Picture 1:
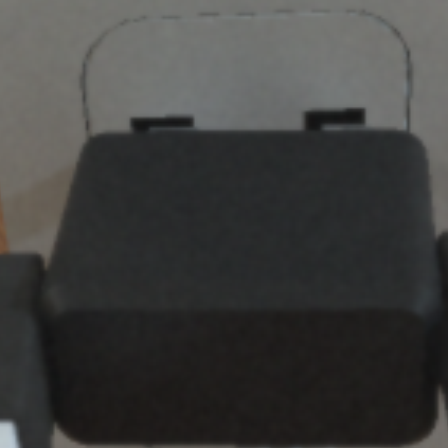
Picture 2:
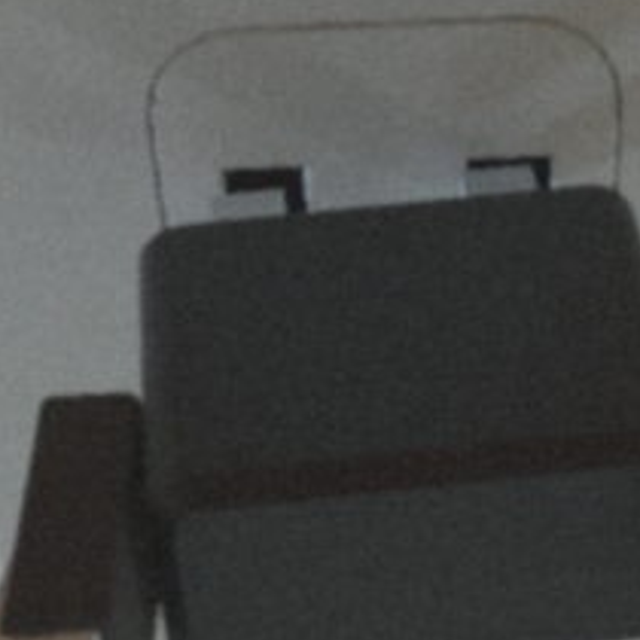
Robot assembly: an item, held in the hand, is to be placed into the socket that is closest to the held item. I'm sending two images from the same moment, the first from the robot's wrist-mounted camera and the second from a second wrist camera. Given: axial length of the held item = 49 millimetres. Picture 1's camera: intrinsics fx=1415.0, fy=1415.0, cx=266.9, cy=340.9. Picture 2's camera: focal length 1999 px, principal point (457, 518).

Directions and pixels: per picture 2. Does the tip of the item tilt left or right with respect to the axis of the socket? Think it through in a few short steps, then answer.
Tip at (372, 196)
30 mm back along its center line: (410, 412)
If it were straight, that would be at (378, 409)
The difference has a component of 32.6 px right
At about 12.82 px/mm, that's 32.6 / 12.82 = 2.5 mm
Its tail end leans asin(2.5 / 30) = 5° that way, so its tip points left
Answer: left
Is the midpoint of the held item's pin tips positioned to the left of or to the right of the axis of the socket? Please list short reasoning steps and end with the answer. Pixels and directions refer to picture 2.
Tip at (372, 196), socket at (388, 189)
Gap along the axis ≈ 1.3 mm
Pushed straight in, it lands at (372, 188)
Its miss has a component of 16.7 px left
Scale that way ≈ 11.18 px/mm
Offset = 16.7 / 11.18 = 1.5 mm
Answer: left
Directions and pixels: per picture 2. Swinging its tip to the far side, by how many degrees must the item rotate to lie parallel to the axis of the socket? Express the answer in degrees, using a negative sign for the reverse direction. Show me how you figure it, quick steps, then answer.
If it were straight, the item would be seen about 33° from end-on
It's seen about 34° from end-on
Its tail end leans 34 - 33 = 1° to the far side, so its tip points to the near side
Answer: 1
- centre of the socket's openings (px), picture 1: (248, 132)
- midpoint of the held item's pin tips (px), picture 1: (261, 138)
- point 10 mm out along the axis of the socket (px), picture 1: (251, 174)
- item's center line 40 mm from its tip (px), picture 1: (244, 328)
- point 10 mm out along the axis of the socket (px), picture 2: (391, 252)
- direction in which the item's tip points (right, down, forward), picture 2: [-0.13, -0.68, 0.72]
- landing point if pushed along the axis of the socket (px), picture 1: (260, 132)
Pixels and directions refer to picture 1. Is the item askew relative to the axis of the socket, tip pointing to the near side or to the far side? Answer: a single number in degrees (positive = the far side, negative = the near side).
1
